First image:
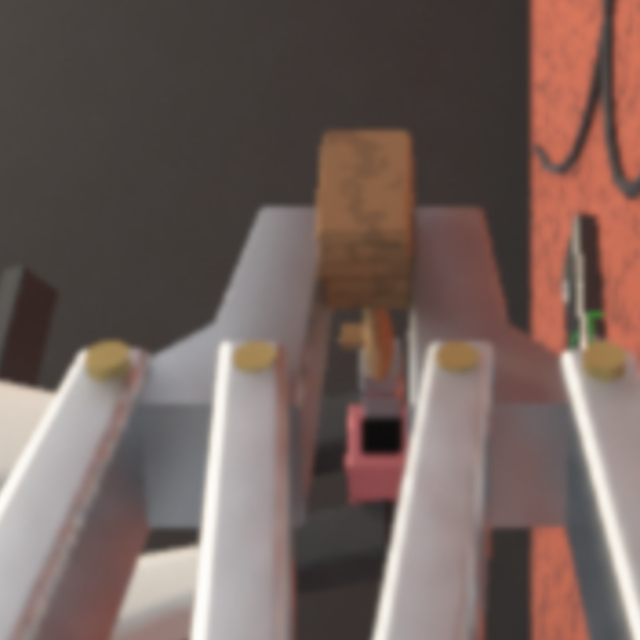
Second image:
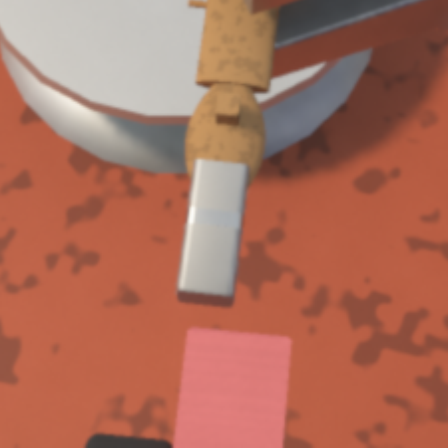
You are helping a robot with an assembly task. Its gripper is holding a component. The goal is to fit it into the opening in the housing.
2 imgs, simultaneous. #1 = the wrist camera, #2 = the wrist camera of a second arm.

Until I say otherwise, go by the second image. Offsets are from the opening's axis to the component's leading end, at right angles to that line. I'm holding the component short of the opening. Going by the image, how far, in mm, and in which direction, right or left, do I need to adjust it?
3.8 mm, right
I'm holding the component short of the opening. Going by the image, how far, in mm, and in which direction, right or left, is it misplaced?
3.8 mm, left
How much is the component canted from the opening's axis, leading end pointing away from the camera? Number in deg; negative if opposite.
1
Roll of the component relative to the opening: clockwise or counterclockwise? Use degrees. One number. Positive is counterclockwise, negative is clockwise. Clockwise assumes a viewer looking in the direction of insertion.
0
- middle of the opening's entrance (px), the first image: [381, 435]
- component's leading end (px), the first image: [383, 399]
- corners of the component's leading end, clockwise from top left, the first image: [365, 380], [403, 380], [402, 417], [363, 417]
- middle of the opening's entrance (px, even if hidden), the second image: [238, 341]
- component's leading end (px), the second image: [205, 299]
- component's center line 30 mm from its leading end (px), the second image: [240, 26]
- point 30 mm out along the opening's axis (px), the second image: [267, 62]
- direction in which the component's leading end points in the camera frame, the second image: [-0.10, 0.88, -0.46]
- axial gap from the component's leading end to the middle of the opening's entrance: 3.8 mm
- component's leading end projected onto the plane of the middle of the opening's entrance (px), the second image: [200, 338]
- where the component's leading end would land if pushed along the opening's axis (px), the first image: [384, 411]
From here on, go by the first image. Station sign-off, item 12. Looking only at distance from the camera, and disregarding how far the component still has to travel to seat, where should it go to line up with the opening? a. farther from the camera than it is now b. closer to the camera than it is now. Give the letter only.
b
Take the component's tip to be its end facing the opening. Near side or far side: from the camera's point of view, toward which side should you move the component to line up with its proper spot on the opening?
Near side
